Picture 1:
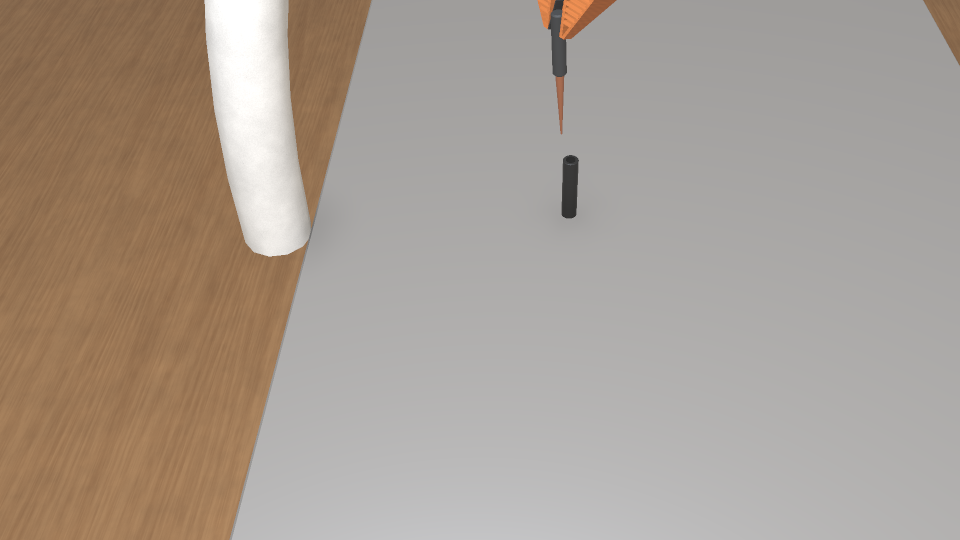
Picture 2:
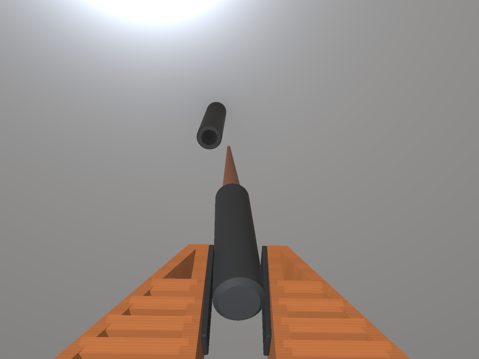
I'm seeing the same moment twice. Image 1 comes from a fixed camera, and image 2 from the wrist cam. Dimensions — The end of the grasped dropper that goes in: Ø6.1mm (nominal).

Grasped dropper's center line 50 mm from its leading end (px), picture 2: (232, 200)
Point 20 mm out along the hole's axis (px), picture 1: (571, 136)

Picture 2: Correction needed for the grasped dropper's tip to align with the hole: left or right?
Left
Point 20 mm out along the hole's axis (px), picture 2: (205, 152)

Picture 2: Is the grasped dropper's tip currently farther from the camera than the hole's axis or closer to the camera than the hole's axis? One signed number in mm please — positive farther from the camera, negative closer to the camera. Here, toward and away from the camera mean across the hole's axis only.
-3.2
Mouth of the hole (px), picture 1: (570, 159)

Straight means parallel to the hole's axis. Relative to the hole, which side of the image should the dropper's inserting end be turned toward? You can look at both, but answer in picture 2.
Right
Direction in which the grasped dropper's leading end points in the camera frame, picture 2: [-0.06, -0.37, 0.93]
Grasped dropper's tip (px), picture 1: (561, 133)
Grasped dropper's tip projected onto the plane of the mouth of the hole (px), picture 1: (560, 154)
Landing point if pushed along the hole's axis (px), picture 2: (230, 134)
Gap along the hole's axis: 18.0 mm
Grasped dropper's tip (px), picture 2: (228, 147)

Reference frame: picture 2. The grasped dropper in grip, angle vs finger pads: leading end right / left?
Left
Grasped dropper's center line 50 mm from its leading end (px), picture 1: (559, 71)
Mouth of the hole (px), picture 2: (209, 137)

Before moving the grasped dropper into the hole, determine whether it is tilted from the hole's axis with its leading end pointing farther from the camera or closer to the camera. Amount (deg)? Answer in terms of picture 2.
Farther, 1 deg

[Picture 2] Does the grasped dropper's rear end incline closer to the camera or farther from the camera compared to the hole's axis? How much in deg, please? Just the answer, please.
Closer, 1 deg

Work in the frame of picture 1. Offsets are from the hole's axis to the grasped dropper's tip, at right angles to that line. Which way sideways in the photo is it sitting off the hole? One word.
left

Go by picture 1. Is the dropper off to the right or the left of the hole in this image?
The left
